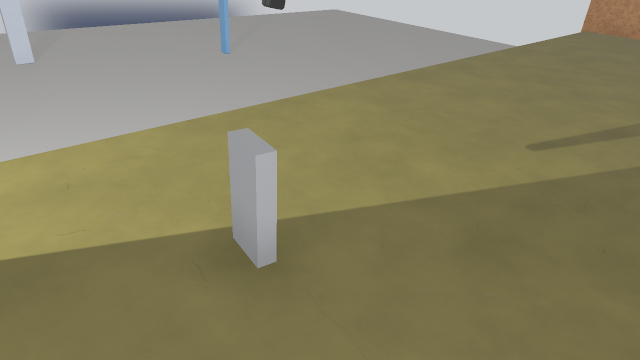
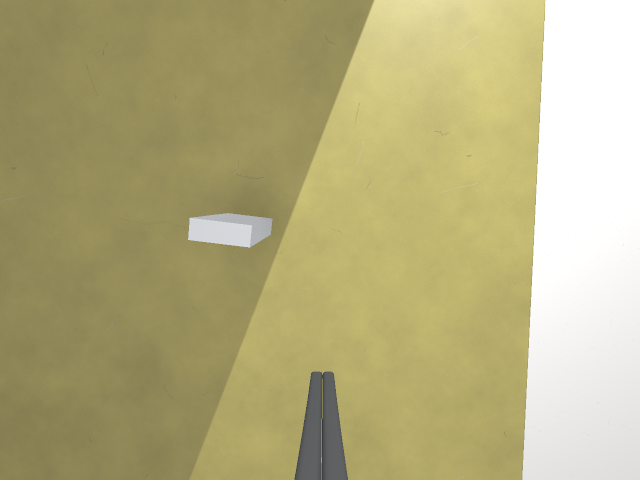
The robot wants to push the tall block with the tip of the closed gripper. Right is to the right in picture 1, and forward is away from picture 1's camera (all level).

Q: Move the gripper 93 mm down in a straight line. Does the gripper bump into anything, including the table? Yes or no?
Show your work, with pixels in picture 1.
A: Path of the gripper's tip: (272, 8) to (272, 131)
Height above the table: 143 mm to 50 mm
Nothing is in the way.
Answer: No
